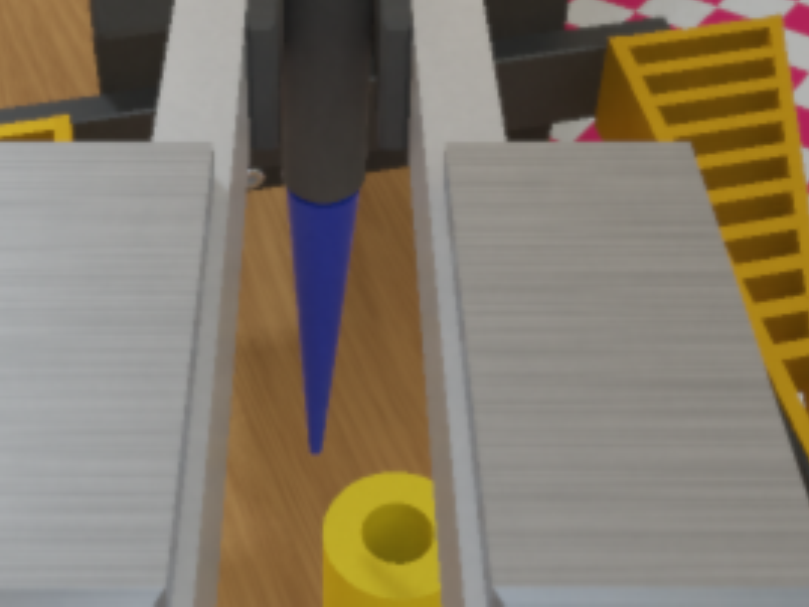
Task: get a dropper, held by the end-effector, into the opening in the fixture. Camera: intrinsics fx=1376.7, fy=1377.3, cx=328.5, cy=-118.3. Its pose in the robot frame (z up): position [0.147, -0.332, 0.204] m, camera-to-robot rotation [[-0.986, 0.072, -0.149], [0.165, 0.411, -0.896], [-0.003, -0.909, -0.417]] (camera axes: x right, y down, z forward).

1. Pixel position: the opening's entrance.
[397, 532]
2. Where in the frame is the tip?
[315, 449]
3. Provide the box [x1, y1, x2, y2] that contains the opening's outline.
[361, 502, 433, 564]
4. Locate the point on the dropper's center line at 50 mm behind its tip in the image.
[326, 45]
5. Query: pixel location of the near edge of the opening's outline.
[398, 564]
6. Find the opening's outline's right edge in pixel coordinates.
[433, 533]
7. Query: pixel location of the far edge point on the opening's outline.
[396, 502]
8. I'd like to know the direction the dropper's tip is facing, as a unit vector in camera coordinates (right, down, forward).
[-0.02, 0.90, 0.44]
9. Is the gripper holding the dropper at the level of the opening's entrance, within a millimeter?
no
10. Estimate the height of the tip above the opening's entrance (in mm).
9.0 mm
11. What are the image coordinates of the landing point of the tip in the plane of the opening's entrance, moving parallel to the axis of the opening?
[316, 511]
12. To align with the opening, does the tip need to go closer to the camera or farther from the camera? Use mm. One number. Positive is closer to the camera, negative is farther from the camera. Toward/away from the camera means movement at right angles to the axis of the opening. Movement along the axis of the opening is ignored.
+2.5
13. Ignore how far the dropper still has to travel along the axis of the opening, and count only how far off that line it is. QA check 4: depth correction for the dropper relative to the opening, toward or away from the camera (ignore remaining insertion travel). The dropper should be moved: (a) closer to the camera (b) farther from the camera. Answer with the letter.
a
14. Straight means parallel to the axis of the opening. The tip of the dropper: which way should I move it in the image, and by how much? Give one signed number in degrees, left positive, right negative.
-2°
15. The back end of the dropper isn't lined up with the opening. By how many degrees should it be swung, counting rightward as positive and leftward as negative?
-2°
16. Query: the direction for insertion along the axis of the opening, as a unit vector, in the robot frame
[0.00, 0.00, -1.00]
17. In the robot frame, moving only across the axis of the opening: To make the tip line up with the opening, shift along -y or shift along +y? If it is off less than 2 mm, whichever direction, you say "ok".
+y
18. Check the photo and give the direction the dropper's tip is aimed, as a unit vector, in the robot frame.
[0.02, -0.03, -1.00]
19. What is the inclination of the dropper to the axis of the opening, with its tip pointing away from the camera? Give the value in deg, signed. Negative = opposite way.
+2
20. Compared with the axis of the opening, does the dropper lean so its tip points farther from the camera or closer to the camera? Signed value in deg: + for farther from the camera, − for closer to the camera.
+2
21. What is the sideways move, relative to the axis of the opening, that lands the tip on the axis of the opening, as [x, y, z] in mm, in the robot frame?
[-8.0, 4.1, 0.0]
